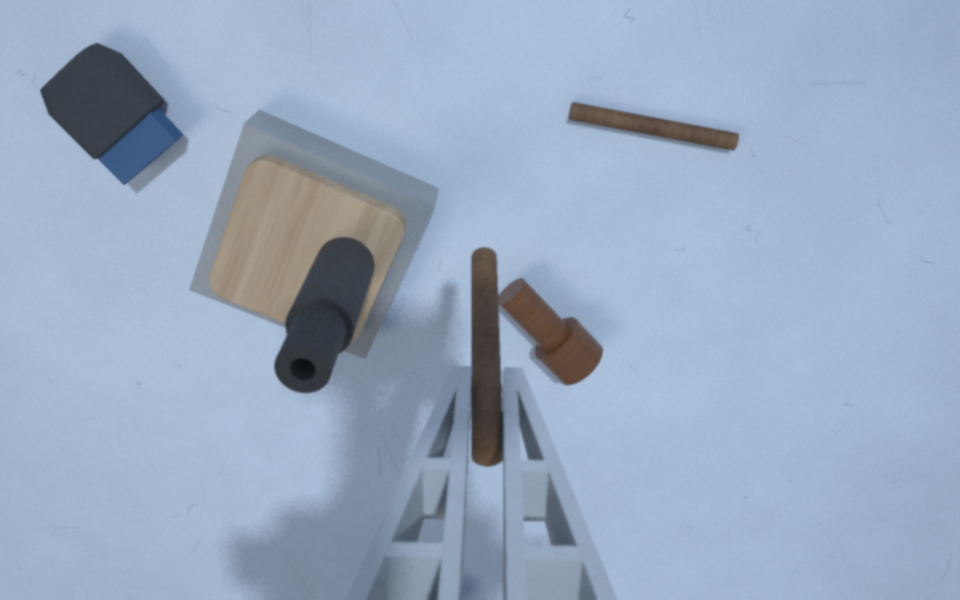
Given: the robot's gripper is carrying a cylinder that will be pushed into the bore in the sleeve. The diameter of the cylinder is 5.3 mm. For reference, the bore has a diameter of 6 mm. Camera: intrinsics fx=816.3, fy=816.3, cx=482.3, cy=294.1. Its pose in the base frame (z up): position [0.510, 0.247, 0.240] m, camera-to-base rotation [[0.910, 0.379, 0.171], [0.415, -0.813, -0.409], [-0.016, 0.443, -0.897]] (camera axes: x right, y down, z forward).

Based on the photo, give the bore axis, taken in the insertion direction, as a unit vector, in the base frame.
[0.00, 0.00, -1.00]
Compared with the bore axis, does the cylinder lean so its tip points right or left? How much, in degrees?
left, 6 degrees
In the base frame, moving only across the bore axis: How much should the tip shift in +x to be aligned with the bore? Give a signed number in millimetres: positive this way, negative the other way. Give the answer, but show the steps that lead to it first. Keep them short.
Move right ≈ -31.8 mm, along [0.99, 0.16, 0.00]
Move away from the camera ≈ 40.7 mm, along [0.16, -0.99, 0.00]
x: -31.8 × 0.99 + 40.7 × 0.16 = -25.0 mm
So: -25.0
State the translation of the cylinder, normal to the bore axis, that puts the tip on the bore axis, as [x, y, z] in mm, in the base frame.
[-25.0, -45.2, 0.0]
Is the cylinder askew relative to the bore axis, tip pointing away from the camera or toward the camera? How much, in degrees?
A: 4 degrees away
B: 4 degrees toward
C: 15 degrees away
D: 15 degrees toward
D
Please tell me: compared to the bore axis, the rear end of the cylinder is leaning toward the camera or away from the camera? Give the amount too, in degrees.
away, 15 degrees
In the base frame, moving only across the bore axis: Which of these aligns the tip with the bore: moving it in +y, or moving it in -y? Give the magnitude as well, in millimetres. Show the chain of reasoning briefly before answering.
Move right ≈ -31.8 mm, along [0.99, 0.16, 0.00]
Move away from the camera ≈ 40.7 mm, along [0.16, -0.99, 0.00]
y: -31.8 × 0.16 + 40.7 × -0.99 = -45.4 mm
So: -y, 45.4 mm
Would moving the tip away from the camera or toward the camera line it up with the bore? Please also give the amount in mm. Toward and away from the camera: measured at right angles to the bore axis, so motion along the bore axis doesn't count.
away, 40.7 mm
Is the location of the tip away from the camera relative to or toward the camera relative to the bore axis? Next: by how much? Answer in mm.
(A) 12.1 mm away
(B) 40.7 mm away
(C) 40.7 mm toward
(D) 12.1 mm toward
C
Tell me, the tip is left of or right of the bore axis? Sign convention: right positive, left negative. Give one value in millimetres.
31.8
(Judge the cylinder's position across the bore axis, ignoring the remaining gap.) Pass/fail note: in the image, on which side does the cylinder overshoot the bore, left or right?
Right
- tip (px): [484, 257]
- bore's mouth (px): [302, 369]
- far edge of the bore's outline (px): [300, 379]
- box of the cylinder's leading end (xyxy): [471, 247, 497, 267]
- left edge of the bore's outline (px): [289, 366]
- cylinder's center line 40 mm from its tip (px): [486, 408]
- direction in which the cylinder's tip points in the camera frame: [-0.01, -0.67, 0.74]
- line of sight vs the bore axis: 34 degrees
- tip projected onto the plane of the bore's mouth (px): [484, 246]
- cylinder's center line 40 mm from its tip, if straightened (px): [480, 356]
